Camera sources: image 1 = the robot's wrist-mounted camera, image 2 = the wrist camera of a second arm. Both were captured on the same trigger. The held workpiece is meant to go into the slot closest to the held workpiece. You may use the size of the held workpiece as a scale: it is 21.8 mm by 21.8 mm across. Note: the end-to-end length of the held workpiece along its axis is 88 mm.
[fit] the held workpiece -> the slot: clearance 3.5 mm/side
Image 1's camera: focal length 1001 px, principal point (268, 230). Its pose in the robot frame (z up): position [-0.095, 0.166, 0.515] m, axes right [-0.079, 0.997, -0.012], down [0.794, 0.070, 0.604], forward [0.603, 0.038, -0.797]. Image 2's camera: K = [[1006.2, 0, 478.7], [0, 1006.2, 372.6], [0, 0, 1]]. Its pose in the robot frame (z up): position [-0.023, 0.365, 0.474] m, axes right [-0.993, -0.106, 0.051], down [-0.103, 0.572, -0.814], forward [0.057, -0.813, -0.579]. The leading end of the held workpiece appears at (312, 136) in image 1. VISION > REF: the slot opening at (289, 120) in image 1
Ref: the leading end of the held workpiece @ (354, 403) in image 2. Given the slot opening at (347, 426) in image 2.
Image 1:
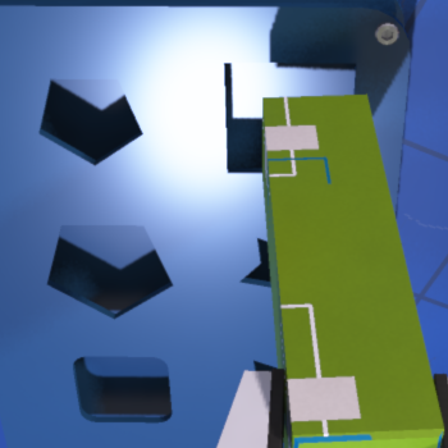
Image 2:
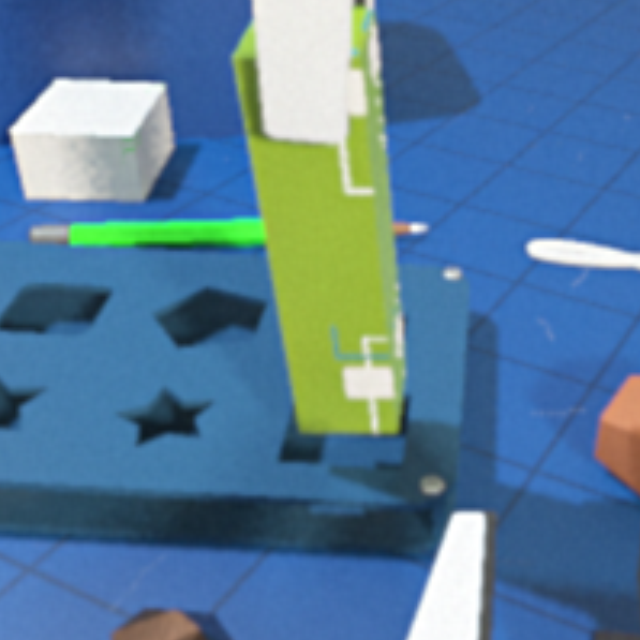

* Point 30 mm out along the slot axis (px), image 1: (289, 197)
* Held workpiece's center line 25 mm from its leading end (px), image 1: (324, 211)
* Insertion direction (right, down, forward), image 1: [0.01, -0.60, 0.80]
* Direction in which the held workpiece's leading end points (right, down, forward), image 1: [-0.05, -0.66, 0.75]
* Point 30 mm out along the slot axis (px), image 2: (343, 322)
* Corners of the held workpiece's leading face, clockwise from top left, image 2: (318, 375), (401, 375), (394, 432), (304, 432)
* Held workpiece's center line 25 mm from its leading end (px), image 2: (343, 315)
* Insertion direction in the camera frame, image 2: [-0.05, 0.81, 0.58]
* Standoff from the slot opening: 11 mm
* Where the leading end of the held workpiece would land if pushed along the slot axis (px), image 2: (355, 440)
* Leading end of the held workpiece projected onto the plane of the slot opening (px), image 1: (311, 109)
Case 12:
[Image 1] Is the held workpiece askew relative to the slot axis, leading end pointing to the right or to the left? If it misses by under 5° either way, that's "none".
none
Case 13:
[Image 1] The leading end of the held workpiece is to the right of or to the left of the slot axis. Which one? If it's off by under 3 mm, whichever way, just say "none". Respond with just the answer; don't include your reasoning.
Right
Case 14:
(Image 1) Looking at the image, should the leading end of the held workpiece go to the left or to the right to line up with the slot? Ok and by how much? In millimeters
5 mm left
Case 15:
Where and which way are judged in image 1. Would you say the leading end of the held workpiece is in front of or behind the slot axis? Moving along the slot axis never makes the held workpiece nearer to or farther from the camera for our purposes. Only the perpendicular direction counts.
In front
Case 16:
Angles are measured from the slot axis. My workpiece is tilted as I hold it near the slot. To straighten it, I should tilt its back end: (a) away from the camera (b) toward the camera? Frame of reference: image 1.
b
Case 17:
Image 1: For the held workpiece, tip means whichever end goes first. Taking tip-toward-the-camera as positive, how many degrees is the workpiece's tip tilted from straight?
4 degrees
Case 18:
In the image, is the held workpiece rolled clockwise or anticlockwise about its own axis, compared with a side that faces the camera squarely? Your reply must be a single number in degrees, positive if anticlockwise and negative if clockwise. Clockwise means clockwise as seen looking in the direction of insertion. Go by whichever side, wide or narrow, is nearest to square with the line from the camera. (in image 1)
-9
